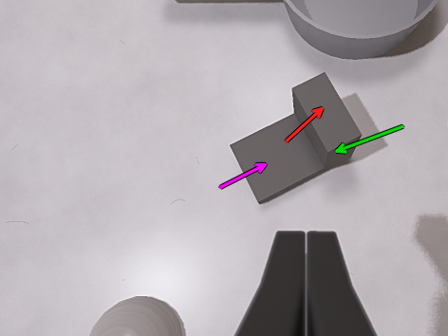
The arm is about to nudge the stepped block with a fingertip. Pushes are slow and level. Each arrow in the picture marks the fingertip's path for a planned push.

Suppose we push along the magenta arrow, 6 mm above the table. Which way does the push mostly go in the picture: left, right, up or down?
right

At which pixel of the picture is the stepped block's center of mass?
[307, 137]

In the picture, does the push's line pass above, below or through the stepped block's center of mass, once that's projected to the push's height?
Through it

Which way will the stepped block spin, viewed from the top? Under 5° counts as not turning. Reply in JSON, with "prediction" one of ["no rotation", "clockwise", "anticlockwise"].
{"prediction": "no rotation"}
